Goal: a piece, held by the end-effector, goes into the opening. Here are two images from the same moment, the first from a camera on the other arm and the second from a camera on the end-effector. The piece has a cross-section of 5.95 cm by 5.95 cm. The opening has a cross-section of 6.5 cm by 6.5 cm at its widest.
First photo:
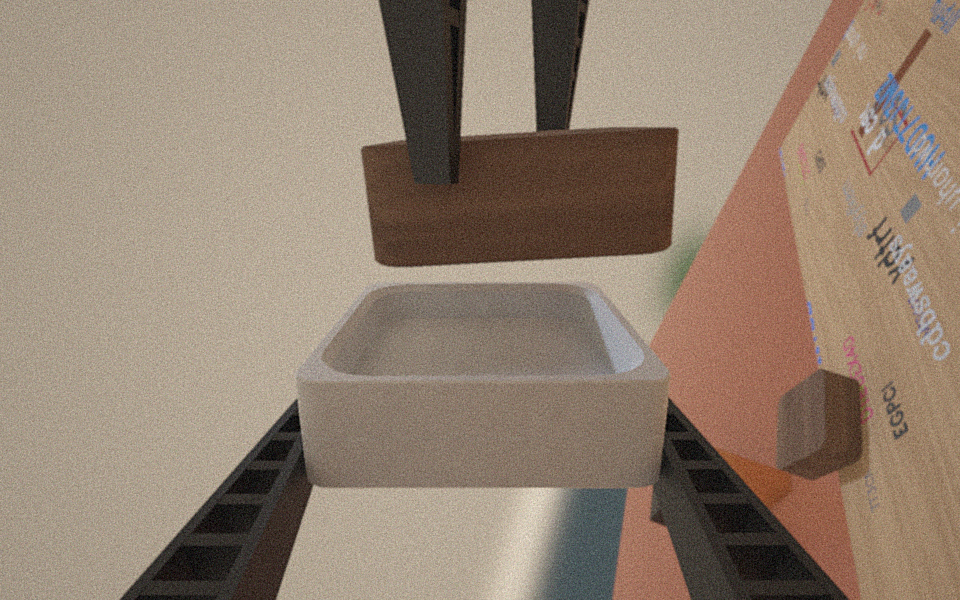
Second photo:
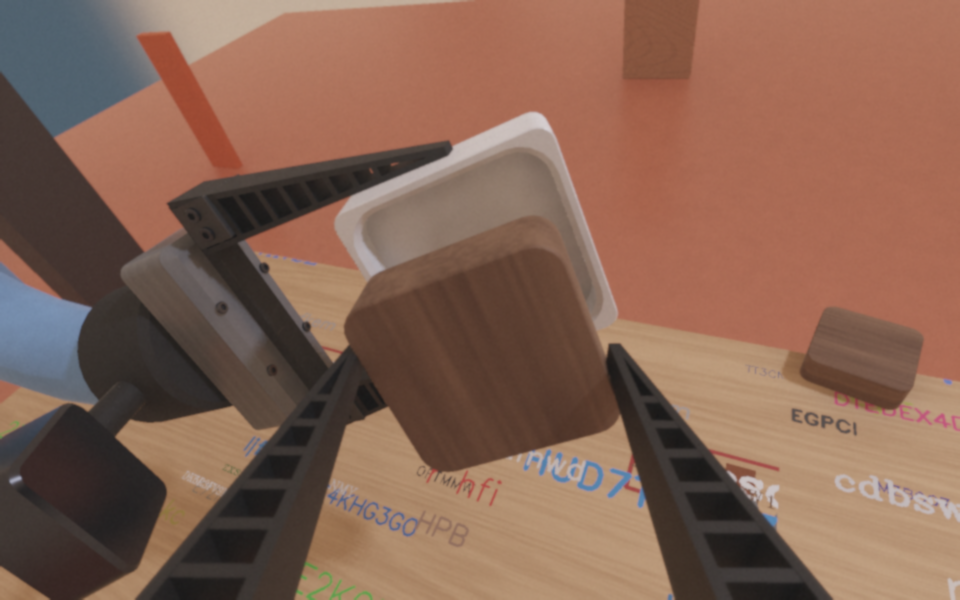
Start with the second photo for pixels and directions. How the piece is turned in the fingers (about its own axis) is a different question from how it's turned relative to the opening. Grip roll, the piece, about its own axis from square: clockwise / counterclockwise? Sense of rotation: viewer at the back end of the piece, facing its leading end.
Counterclockwise
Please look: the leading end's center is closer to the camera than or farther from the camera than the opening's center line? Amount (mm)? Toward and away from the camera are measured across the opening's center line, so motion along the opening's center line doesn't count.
7.8 mm farther
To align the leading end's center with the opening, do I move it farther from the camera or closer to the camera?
Closer
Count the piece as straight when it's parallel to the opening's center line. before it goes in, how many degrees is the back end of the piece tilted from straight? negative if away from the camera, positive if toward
+2°
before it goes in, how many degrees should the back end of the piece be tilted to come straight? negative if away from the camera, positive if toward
-2°
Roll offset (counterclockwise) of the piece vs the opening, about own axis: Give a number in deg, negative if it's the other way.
-1
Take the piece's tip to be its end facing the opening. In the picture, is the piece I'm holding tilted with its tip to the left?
No
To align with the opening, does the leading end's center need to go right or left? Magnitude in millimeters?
2.3 mm left
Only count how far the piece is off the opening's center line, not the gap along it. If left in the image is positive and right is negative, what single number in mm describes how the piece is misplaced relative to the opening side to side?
-2.3 mm
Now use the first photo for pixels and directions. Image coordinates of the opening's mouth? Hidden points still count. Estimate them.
x=482, y=318
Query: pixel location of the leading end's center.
x=515, y=231
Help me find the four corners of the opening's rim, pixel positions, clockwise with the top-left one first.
x=380, y=285, x=584, y=284, x=647, y=370, x=317, y=371
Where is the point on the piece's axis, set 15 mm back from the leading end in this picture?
x=513, y=167
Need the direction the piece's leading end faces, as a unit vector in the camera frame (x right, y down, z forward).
[0.06, 0.95, 0.32]
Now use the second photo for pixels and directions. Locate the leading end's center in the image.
x=489, y=330
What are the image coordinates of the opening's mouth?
x=482, y=273
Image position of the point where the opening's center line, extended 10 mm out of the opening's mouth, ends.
x=482, y=287
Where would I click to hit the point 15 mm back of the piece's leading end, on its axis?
x=486, y=358
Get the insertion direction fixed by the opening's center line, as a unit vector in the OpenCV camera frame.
[0.01, -0.50, 0.87]
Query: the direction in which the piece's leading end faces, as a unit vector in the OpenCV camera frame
[0.06, -0.46, 0.88]
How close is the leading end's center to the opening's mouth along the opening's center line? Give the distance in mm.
22.6 mm
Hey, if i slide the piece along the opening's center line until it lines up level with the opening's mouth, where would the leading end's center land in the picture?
x=488, y=294
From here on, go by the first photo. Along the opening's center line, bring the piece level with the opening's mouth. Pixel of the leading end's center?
x=514, y=319
